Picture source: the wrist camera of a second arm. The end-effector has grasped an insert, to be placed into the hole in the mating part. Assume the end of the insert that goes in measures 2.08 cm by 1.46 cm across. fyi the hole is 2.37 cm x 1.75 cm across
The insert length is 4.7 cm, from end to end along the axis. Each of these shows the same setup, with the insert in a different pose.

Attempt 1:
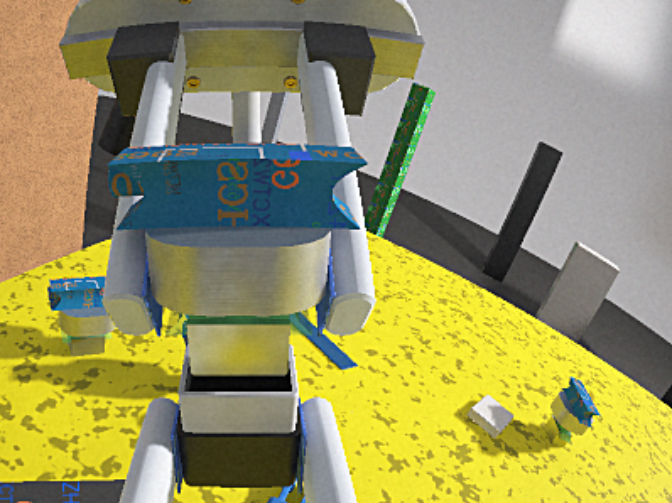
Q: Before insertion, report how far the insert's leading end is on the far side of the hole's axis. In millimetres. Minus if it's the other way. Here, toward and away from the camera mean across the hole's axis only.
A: 0
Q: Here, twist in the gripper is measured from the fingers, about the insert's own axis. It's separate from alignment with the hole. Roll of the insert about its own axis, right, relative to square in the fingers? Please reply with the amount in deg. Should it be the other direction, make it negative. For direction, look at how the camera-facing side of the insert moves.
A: 0
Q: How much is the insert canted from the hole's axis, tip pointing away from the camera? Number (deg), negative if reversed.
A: 0
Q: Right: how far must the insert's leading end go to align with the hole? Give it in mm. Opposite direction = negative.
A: 0
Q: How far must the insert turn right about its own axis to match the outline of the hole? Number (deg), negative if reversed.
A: 0
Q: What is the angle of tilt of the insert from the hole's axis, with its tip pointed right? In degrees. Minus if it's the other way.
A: 0

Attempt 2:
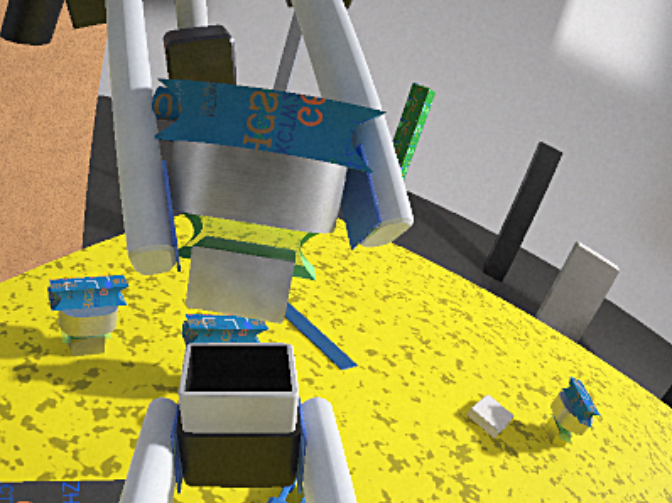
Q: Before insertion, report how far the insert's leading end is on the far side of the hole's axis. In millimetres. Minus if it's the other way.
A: 4
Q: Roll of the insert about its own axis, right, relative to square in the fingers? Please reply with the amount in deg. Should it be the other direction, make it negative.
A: -17
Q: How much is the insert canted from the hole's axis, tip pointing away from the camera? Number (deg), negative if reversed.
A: -13
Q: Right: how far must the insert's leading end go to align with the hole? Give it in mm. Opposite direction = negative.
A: 0
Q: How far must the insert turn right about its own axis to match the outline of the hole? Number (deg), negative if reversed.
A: 8
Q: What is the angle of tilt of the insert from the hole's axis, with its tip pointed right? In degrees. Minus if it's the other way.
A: -9

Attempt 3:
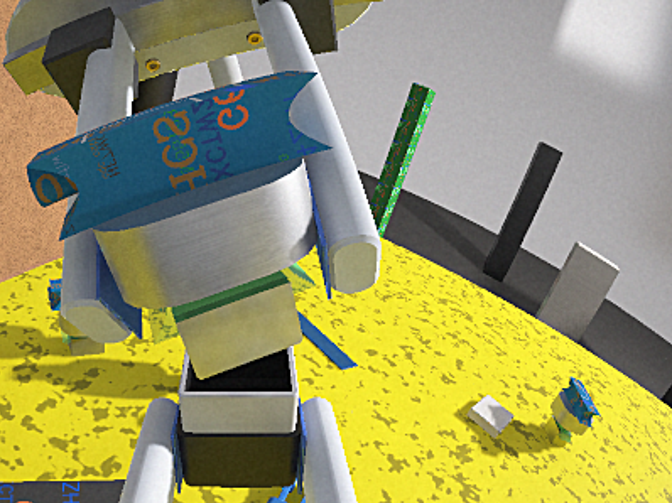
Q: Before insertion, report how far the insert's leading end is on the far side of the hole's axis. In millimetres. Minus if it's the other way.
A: -11
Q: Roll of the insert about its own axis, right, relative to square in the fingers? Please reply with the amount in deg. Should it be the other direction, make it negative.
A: 15
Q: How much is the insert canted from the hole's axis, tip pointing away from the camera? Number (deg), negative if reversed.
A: 1
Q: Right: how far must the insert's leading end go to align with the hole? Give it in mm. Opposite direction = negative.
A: -1
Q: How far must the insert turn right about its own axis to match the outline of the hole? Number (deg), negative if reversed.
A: -15
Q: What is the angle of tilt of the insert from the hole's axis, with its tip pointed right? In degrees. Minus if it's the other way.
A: 14

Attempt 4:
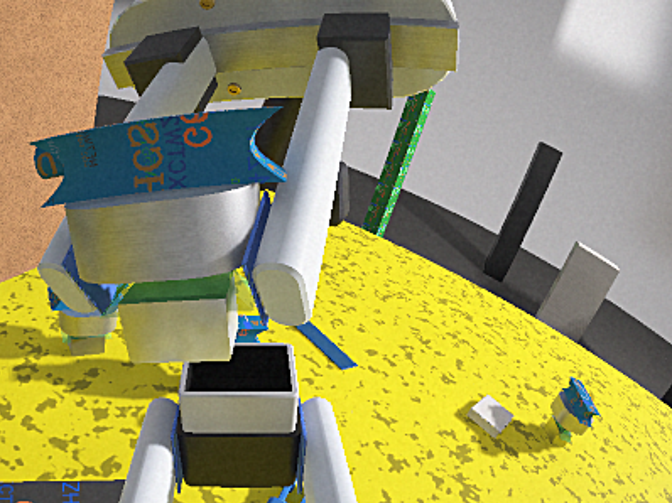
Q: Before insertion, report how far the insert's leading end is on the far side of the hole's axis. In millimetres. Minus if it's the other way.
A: -5
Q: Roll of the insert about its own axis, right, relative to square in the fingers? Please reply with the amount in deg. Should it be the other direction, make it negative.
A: 13
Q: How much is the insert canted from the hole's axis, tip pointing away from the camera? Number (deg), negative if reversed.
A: -7
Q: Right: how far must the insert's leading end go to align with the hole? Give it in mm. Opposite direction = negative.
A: 11
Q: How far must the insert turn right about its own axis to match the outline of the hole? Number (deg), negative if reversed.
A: 5
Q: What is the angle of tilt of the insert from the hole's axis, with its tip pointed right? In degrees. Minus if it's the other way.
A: 4

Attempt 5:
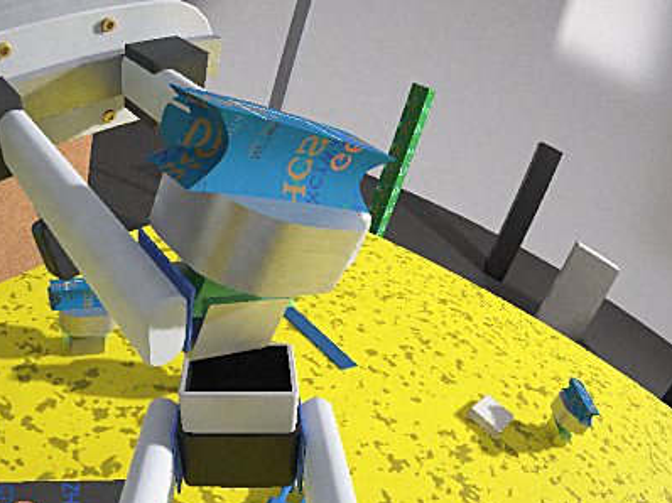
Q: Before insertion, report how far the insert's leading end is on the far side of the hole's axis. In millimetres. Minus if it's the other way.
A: -4
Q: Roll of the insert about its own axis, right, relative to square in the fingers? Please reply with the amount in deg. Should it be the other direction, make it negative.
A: -4
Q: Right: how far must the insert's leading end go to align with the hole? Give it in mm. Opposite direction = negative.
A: 6
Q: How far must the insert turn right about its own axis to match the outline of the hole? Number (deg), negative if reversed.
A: -38
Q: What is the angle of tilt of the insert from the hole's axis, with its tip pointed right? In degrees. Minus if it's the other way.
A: -20
